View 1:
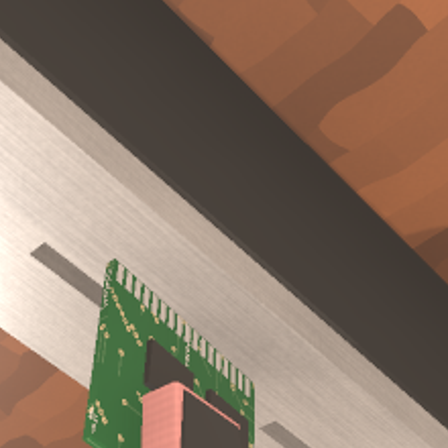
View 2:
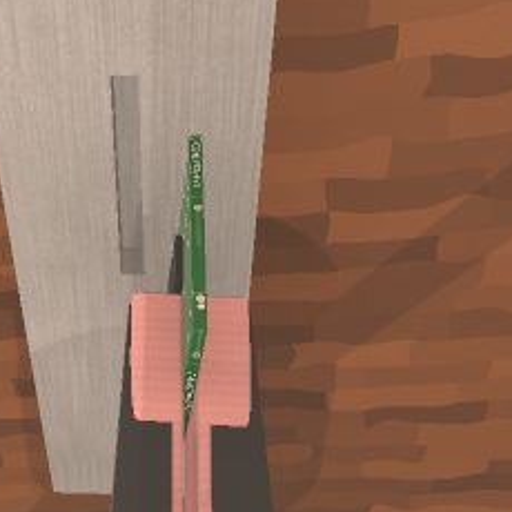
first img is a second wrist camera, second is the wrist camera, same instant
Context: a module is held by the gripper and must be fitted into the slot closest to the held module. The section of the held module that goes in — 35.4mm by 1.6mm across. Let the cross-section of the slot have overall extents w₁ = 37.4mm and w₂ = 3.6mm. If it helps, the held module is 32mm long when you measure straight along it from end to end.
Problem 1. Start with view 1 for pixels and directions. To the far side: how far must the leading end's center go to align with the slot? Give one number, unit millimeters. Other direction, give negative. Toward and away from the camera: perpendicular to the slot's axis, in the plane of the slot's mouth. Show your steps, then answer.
View 1: leading end at [185, 326], slot at [124, 315]
View 2: leading end at [181, 226], slot at [128, 185]
Let g be the gap along the axis, d the offset away from view 1's camera, and s the offset to the right in view 1
s ≈ 9.6 mm
In view 1 it looks 0.3 mm out along the axis: 0.72 g + 0.69 d - 0.03 s = 0.3
In view 2 it looks 7.7 mm across the axis (right is positive): -0.71 d + 0.7 s = 7.7
Solving: g = 2.1 mm, d = -1.4 mm
So: 1.4

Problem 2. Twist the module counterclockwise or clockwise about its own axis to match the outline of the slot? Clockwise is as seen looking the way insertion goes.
Counterclockwise

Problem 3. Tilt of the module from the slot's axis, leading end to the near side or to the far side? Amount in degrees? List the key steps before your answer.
If it were straight, the module would be seen about 47° from end-on
It's seen about 48° from end-on
Its tail end leans 48 - 47 = 1° to the far side, so its leading end points to the near side
So: Near side, 1°

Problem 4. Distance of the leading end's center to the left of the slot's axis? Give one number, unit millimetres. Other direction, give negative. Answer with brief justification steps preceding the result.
Leading end at [185, 326], slot at [124, 315]
Gap along the axis ≈ 2.2 mm
Pushed straight in, it lands at [186, 316]
Its miss has a component of 61.4 px right
Scale that way ≈ 6.38 px/mm
Offset = 61.4 / 6.38 = 9.6 mm
So: -9.6

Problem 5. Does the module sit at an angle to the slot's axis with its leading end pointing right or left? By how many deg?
Left, 2°

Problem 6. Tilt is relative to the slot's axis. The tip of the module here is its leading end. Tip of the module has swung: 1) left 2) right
1
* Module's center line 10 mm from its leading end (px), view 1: [181, 376]
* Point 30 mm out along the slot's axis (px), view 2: [122, 352]
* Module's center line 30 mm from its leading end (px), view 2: [183, 402]
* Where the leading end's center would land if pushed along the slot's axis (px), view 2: [181, 216]
